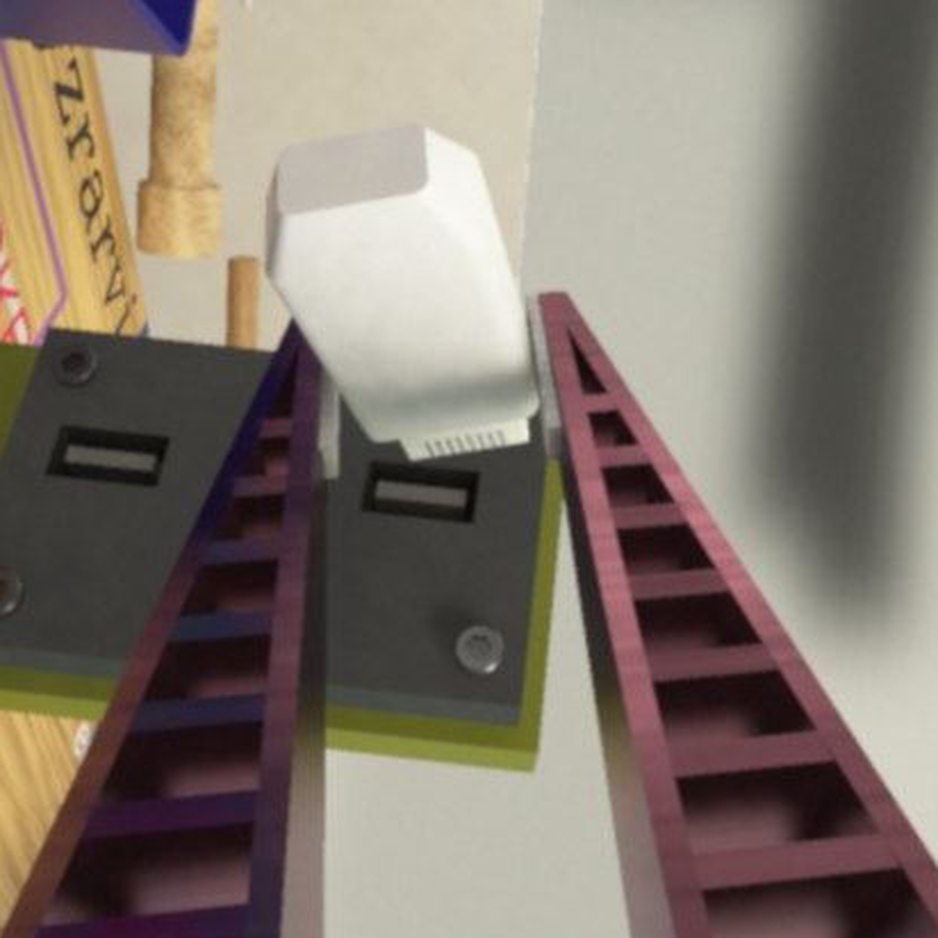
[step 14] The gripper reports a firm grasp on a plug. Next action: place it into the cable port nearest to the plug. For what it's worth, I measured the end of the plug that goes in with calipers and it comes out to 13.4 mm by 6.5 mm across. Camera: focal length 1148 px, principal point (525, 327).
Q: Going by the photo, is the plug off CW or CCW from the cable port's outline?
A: It's off 12.0° CCW.

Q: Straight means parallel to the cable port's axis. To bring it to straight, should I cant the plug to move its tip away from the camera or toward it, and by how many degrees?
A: Tip away from the camera, 2.6°

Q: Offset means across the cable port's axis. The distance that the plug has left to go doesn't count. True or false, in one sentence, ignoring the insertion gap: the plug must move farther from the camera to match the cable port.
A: False, it must not move farther from the camera.

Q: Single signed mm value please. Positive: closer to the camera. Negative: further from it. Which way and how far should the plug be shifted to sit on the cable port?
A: 2.5

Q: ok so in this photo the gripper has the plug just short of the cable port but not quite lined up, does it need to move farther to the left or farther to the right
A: farther to the left

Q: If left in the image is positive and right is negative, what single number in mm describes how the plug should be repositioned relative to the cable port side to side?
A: +6.0 mm

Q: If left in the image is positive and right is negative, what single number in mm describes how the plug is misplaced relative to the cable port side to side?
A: -6.0 mm

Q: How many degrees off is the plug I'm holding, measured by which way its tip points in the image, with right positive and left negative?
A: 10.6°

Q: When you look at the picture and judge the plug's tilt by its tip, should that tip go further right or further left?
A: The tip should go further left.

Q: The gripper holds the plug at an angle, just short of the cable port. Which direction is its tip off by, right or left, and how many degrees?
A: Right, 10.6 degrees
